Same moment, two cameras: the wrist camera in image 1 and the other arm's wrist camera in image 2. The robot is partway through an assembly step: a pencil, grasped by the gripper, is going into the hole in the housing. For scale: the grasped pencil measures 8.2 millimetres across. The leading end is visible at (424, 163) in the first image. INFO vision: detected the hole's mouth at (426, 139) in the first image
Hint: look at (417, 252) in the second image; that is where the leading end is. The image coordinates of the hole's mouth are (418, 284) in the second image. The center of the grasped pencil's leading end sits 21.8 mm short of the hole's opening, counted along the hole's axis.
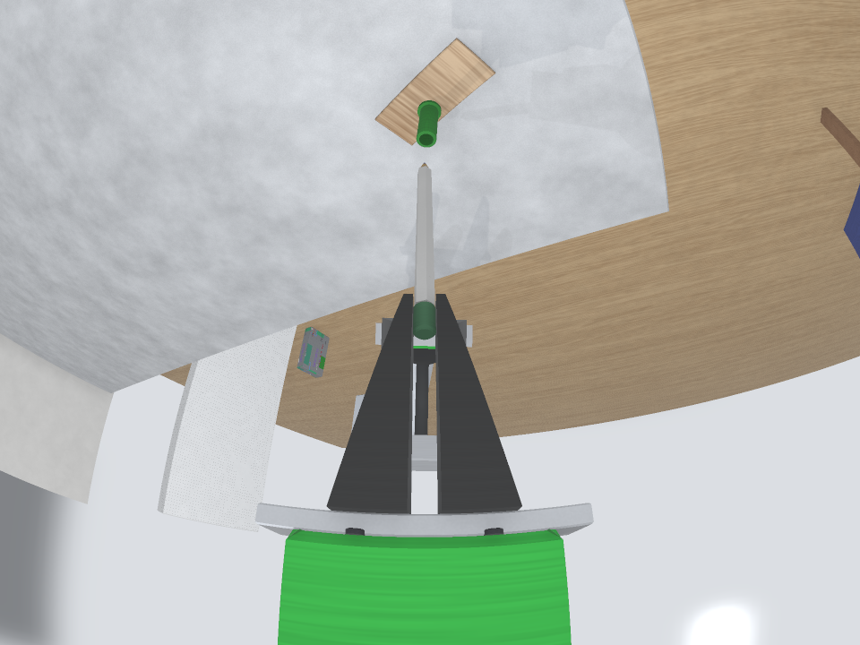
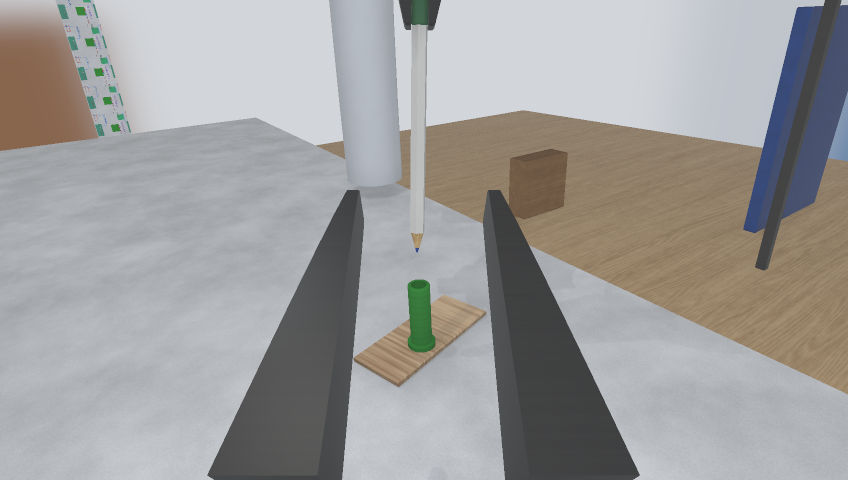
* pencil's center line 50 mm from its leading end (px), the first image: (424, 208)
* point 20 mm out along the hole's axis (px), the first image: (424, 157)
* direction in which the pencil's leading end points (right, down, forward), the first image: [0.00, -0.78, 0.63]
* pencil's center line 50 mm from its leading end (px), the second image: (418, 160)
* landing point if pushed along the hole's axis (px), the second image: (418, 287)
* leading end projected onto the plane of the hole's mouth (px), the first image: (426, 143)
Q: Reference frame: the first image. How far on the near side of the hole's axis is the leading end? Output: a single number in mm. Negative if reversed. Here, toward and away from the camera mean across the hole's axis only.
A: -3.0
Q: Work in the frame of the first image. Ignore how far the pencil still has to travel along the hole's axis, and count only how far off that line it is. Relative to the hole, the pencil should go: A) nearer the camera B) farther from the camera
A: A
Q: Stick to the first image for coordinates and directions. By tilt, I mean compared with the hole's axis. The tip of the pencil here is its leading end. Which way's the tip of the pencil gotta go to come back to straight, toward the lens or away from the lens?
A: Toward
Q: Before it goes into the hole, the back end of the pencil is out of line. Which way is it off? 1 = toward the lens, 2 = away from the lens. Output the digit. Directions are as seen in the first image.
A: 1
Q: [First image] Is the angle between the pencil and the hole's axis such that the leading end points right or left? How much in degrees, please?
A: left, 3°
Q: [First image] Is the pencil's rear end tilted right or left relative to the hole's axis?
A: right
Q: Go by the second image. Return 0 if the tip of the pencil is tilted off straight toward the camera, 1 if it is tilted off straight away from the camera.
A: 0
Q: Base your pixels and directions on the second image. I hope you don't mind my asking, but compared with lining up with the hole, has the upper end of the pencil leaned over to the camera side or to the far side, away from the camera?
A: Far side
